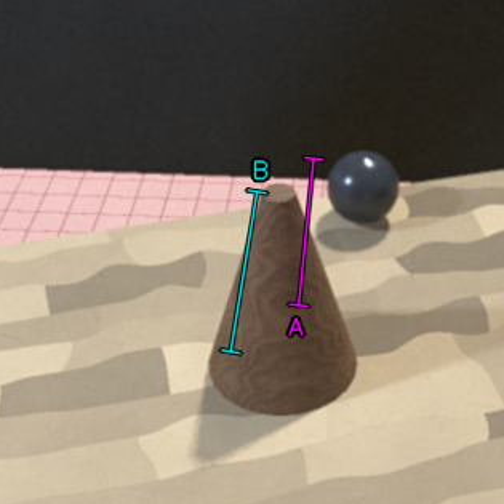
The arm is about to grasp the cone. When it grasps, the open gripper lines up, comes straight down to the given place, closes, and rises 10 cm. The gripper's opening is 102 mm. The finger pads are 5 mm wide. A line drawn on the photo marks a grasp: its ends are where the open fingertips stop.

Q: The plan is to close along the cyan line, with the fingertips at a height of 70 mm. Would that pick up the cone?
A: No.
